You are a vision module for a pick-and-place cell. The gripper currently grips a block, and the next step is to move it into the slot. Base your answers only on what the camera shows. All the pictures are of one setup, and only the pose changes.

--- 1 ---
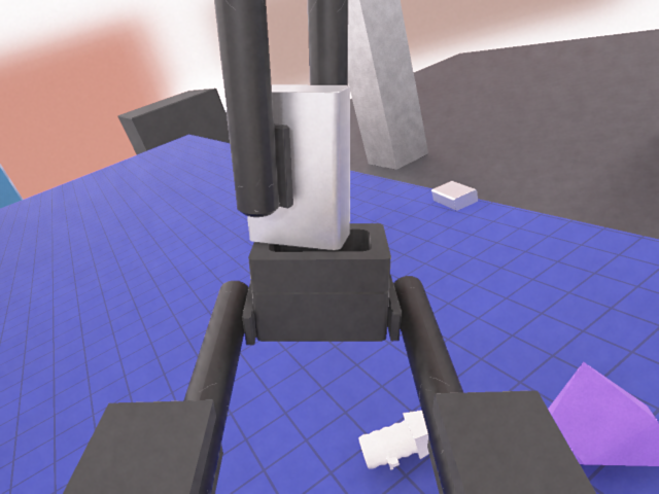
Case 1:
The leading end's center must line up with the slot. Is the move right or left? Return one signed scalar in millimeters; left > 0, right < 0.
-5.1

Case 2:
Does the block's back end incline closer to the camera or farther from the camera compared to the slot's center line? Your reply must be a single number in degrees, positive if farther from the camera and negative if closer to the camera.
0

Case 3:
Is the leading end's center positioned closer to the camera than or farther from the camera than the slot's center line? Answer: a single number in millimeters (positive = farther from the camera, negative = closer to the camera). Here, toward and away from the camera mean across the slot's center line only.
0.9
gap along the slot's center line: 0.9 mm

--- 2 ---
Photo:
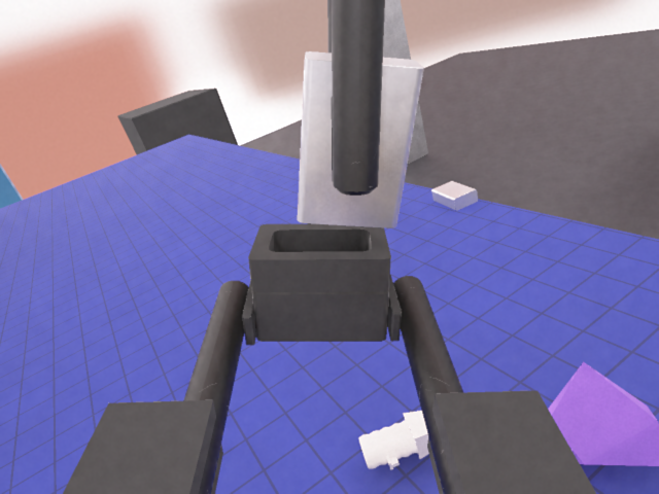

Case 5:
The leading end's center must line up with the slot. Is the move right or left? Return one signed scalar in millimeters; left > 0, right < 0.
6.4

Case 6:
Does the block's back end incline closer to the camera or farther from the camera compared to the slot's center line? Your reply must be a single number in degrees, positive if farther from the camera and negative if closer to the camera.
-4

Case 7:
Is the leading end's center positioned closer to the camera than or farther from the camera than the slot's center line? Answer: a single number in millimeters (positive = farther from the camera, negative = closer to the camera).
-0.5
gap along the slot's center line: 6.8 mm

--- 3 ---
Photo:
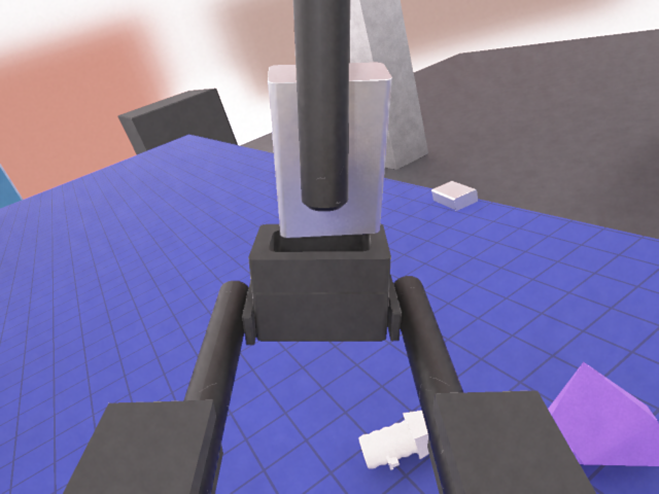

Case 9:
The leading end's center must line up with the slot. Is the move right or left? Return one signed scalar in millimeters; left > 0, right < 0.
2.2

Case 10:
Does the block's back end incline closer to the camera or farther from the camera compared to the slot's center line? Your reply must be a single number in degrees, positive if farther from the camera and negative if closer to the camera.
-11

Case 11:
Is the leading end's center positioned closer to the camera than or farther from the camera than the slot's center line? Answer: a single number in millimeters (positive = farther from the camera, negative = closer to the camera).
-1.2
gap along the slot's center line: 5.4 mm

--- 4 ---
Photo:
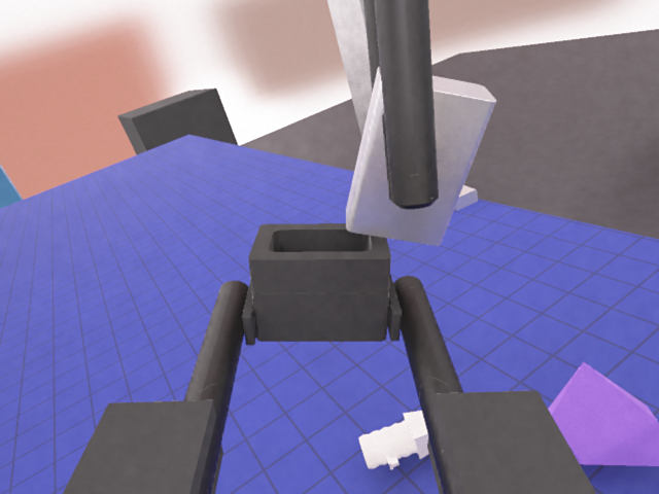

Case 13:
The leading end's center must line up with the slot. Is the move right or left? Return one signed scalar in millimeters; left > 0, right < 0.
18.0

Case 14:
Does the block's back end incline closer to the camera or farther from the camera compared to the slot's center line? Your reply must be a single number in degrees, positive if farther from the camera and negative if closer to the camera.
-9

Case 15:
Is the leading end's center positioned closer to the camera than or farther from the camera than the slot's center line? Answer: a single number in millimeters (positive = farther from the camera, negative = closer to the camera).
2.0
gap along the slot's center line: 3.1 mm

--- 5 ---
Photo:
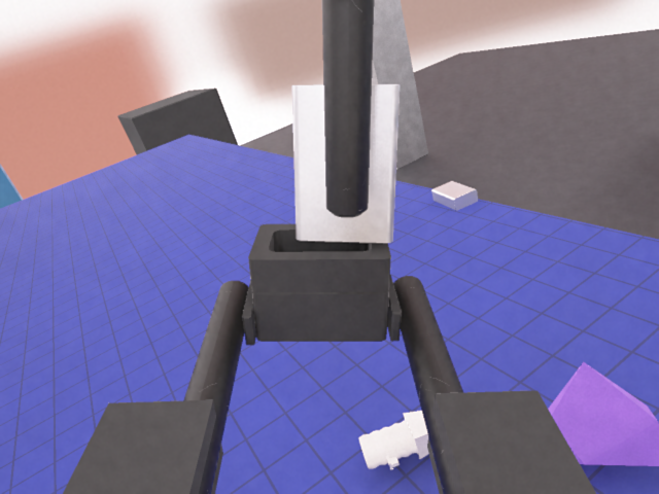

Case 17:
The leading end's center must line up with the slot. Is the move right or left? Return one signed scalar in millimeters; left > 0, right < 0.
6.3

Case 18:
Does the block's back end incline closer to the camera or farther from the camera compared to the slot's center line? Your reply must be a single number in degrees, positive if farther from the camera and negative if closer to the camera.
8

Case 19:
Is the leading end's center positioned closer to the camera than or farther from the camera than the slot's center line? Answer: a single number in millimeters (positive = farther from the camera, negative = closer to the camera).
0.5
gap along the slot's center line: 1.0 mm

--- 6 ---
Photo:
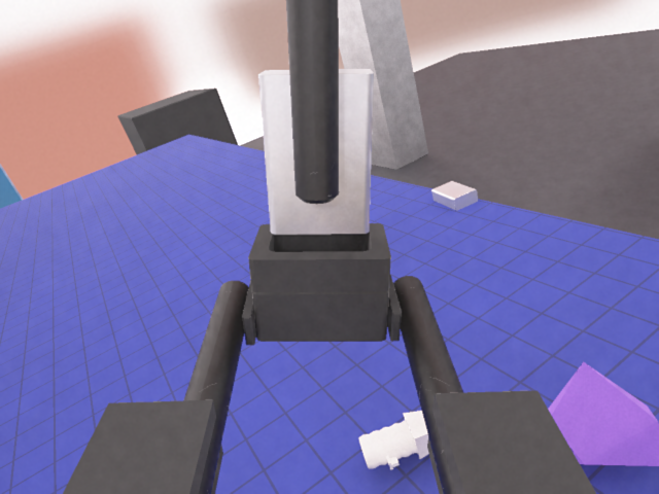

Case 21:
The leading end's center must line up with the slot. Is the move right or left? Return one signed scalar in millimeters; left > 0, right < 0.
0.0

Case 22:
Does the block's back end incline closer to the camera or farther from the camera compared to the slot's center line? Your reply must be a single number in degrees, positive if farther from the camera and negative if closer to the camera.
0

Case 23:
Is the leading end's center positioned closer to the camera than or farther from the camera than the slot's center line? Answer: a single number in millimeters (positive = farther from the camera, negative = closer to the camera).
0.0
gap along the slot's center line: 4.2 mm

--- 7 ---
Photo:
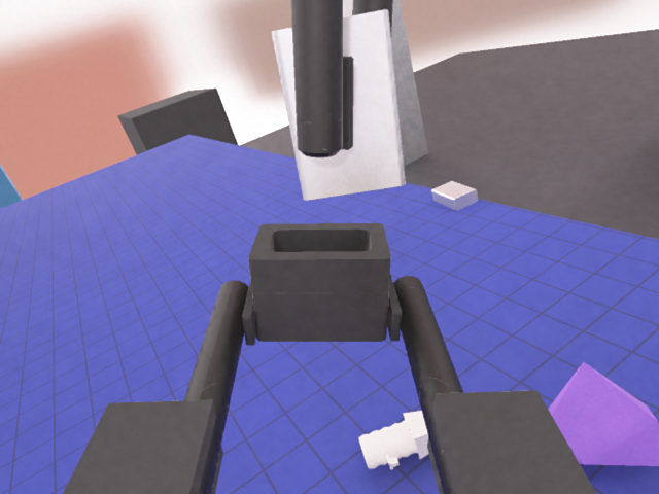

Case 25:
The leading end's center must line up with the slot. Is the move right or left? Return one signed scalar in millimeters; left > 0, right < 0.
8.2

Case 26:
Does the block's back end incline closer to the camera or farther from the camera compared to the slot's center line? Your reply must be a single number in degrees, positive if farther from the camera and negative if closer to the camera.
4

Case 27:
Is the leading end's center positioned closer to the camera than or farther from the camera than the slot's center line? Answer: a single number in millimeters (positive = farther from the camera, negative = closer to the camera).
-0.2
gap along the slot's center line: 13.9 mm

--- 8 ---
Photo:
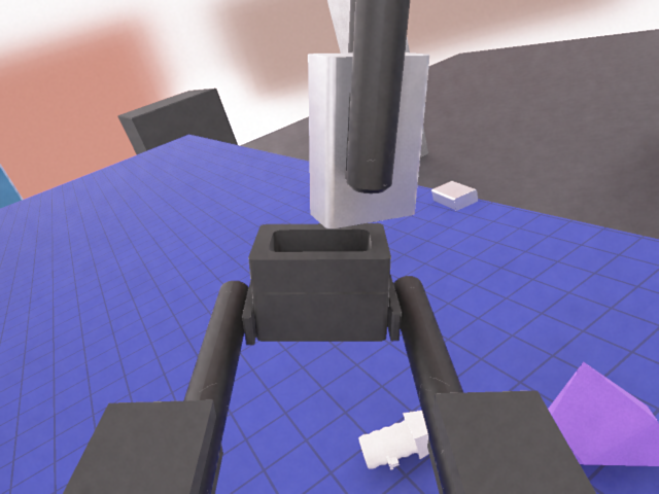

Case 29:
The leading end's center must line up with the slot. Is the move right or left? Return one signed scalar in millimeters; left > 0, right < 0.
10.4

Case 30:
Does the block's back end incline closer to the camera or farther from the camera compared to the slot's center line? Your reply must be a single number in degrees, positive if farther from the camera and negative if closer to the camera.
0

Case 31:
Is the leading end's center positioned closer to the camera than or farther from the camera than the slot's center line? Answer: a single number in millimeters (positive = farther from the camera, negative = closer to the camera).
-1.0
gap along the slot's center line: 7.5 mm
